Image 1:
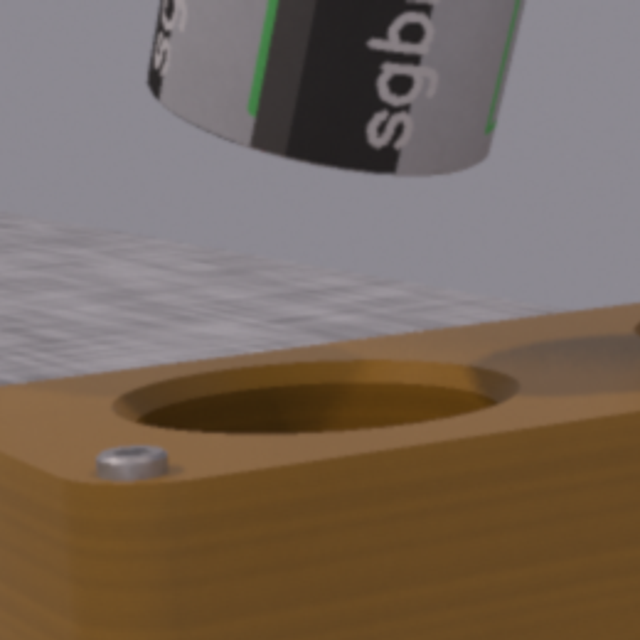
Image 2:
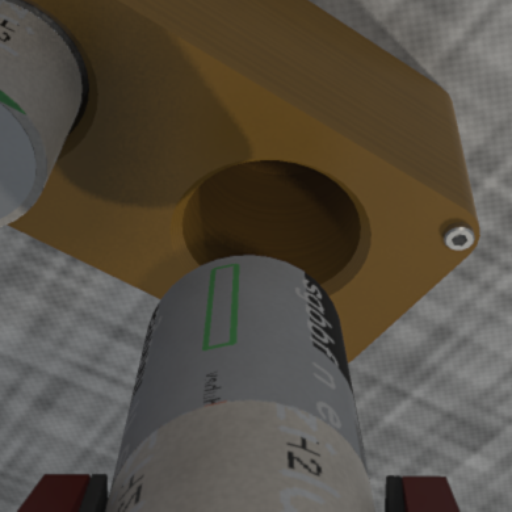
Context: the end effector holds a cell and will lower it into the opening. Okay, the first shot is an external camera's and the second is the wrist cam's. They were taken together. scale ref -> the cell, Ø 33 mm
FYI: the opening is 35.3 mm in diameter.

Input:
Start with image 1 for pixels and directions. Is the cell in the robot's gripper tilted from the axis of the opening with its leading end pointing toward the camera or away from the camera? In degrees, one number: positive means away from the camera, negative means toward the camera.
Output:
13
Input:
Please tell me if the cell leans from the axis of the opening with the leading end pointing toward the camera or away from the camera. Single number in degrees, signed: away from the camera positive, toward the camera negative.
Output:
13
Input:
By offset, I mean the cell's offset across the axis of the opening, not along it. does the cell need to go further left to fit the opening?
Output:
yes
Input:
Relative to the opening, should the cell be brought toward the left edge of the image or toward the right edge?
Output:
It should be brought toward the left edge.
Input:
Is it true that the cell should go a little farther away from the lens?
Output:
No
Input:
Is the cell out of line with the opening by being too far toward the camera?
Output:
No
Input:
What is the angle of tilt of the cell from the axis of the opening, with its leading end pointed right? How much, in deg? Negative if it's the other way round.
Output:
-14
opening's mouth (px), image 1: (315, 394)
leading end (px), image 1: (318, 115)
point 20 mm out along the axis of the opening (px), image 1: (305, 184)
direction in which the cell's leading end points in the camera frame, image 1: [-0.20, 0.87, 0.45]
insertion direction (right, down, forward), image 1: [0.05, 0.97, 0.25]
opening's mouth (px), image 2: (271, 237)
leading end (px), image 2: (245, 344)
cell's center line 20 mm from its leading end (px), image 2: (243, 420)
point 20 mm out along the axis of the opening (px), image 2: (264, 317)
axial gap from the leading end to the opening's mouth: 26 mm
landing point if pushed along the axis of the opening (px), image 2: (257, 236)
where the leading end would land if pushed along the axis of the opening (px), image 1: (332, 389)
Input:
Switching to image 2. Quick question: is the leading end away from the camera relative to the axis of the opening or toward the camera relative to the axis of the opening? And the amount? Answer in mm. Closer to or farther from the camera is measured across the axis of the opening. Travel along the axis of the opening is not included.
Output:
0 mm
